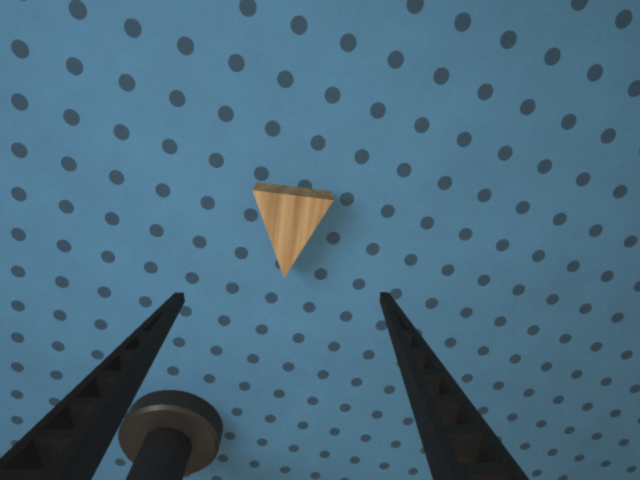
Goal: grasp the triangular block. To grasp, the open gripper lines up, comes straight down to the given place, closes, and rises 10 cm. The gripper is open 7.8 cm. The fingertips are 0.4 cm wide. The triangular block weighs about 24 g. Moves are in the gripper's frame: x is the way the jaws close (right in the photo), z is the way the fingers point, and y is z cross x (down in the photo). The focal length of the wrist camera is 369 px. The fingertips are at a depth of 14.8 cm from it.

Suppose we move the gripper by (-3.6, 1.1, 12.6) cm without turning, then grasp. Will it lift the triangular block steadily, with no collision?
No

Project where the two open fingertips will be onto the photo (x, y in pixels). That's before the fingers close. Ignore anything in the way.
(190, 219) and (298, 220)

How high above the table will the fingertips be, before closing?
0.8 cm
